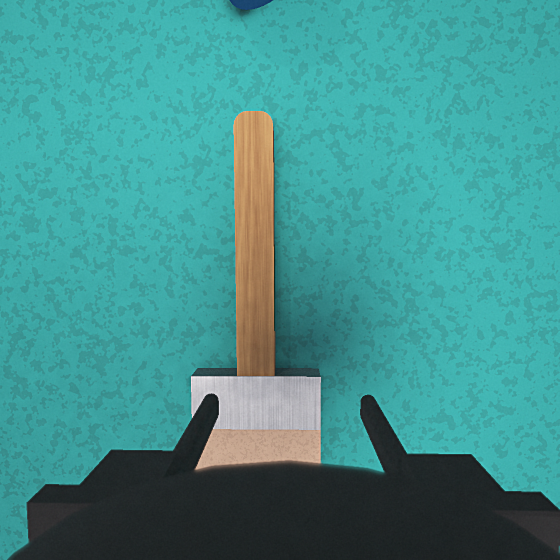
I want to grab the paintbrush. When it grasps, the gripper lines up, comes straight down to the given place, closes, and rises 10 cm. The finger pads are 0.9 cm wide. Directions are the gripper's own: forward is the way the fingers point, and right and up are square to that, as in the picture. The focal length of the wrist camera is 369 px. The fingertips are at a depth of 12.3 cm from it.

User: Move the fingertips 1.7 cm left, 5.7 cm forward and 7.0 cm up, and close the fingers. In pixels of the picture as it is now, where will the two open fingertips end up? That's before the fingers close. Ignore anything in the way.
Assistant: [204, 212] and [303, 212]

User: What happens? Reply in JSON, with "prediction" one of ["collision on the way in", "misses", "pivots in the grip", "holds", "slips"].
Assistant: {"prediction": "holds"}
